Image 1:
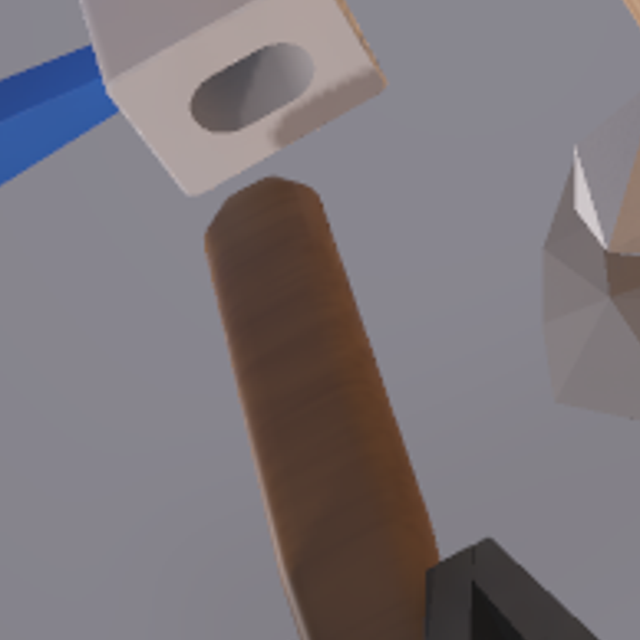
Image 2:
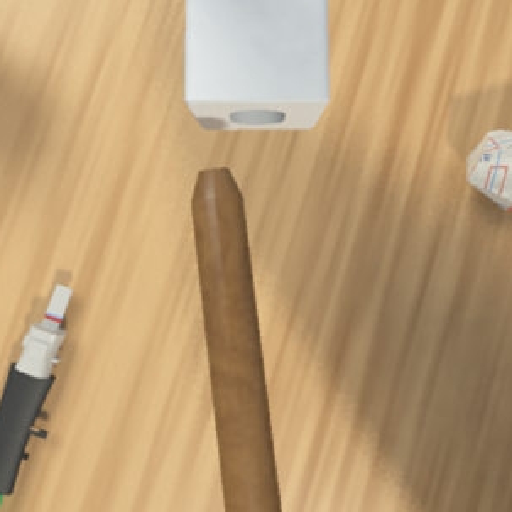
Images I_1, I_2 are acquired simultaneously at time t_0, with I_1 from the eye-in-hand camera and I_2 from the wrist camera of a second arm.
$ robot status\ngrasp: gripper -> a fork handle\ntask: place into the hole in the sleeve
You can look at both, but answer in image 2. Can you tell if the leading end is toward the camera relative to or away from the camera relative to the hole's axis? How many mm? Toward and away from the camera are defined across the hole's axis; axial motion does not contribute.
Toward, 4.6 mm
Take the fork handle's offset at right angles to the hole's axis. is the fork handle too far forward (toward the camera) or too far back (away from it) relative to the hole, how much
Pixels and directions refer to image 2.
too far forward, 4.6 mm
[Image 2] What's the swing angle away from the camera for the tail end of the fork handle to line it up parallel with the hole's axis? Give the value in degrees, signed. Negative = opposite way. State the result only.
2
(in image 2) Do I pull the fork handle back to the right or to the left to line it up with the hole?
right
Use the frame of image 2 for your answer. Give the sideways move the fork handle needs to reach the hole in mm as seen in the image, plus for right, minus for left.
+6.1 mm
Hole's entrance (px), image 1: (252, 88)
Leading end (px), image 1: (256, 200)
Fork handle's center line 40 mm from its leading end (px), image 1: (342, 502)
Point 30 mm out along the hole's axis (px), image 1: (338, 295)
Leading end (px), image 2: (214, 171)
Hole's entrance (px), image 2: (257, 117)
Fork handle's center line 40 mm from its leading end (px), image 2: (250, 477)
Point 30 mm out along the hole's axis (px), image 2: (259, 326)
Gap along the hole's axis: 8.2 mm
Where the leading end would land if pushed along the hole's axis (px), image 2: (214, 112)
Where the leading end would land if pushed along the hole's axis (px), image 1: (236, 149)
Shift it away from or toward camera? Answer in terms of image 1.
Toward
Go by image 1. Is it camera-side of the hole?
No.
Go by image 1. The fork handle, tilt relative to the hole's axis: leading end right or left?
Right
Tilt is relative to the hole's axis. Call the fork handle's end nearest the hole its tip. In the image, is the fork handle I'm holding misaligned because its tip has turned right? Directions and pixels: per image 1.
Yes
